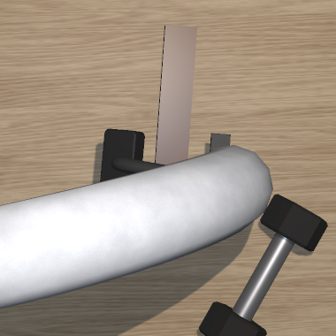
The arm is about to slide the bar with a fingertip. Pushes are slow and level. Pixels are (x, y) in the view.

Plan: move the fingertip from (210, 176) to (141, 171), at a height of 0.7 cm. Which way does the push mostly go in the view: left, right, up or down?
left

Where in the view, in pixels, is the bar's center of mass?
(175, 104)

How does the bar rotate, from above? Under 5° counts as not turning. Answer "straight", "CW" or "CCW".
CW
